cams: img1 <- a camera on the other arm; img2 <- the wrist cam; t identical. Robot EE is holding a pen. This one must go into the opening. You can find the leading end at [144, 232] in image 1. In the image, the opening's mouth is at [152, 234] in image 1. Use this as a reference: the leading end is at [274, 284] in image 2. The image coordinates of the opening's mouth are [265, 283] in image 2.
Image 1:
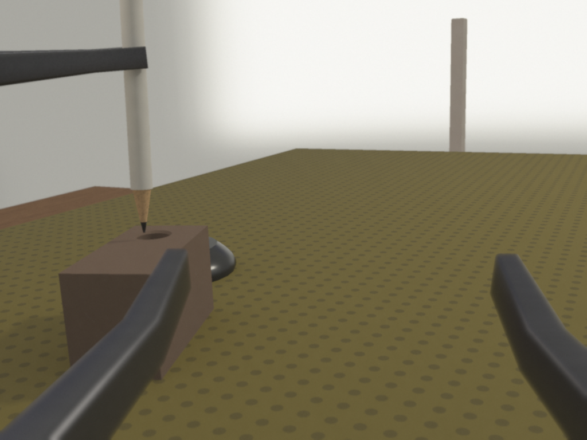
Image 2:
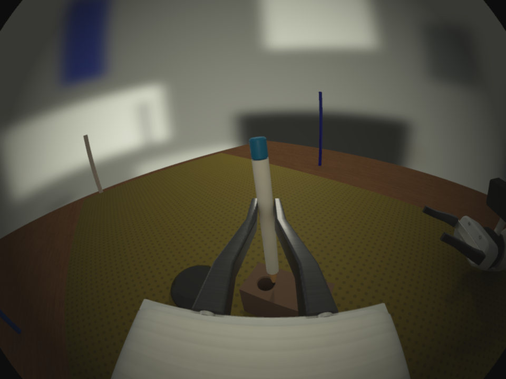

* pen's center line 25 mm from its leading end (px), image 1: [141, 180]
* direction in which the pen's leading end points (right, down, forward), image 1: [0.02, 0.99, 0.16]
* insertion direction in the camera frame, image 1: [0.04, 0.97, 0.23]
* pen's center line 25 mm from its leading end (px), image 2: [272, 267]
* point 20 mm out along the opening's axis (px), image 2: [265, 270]
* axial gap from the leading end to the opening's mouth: 3.5 mm
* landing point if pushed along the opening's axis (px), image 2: [274, 287]
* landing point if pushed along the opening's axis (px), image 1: [144, 239]

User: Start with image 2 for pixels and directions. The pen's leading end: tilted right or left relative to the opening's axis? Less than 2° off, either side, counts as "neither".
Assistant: right

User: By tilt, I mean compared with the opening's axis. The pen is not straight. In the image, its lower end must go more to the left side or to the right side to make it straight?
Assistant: left

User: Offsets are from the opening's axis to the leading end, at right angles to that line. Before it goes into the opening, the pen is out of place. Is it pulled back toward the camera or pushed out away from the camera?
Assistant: Pulled back

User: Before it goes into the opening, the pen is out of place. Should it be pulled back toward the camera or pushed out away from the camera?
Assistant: Pushed out

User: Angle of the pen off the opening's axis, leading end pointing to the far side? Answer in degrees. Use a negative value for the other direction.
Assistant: -2

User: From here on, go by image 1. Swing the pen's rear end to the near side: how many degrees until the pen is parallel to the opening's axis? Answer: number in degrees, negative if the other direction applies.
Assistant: 4
